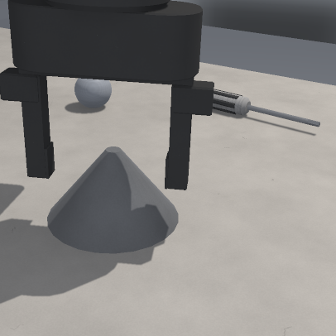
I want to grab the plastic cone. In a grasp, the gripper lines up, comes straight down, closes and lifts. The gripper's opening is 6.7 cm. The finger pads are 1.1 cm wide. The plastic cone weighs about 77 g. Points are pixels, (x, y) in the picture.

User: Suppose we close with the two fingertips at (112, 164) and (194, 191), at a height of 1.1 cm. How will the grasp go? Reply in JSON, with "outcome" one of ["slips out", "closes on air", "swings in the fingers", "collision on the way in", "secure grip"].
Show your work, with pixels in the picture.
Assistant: Way in: clear.
Between the pads: nothing. They close 0.2 cm to the side of it.
Answer: {"outcome": "closes on air"}
